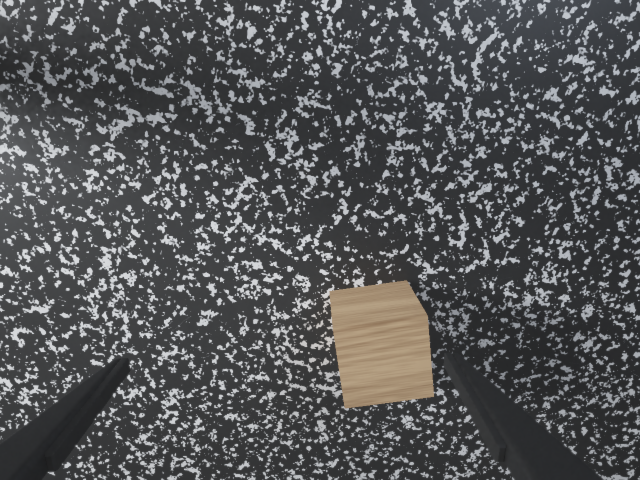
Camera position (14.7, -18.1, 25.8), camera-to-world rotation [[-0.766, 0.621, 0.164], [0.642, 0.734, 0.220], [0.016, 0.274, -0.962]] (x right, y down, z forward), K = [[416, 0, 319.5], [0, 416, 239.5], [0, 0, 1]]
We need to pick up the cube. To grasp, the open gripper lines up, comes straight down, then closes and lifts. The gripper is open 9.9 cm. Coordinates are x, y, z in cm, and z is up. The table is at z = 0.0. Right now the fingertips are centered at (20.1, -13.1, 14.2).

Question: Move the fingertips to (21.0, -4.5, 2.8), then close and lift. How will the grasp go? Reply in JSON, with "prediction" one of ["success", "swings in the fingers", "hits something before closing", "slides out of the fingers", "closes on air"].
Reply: {"prediction": "success"}

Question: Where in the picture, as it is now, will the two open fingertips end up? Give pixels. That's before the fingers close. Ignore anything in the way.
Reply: (298, 362) and (454, 359)

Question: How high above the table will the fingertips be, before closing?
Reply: 2.8 cm

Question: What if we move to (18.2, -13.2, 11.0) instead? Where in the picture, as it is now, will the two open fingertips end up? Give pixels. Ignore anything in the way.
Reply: (197, 288) and (456, 284)

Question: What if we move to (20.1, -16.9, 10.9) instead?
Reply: (90, 244) and (357, 241)

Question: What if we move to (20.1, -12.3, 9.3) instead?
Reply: (192, 312) and (420, 309)

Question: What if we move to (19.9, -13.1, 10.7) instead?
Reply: (170, 311) and (420, 307)

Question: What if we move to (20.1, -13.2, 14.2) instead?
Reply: (127, 361) and (441, 356)

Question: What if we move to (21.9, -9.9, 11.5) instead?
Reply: (187, 403) and (432, 399)

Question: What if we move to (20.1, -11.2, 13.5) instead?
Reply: (180, 388) and (468, 383)
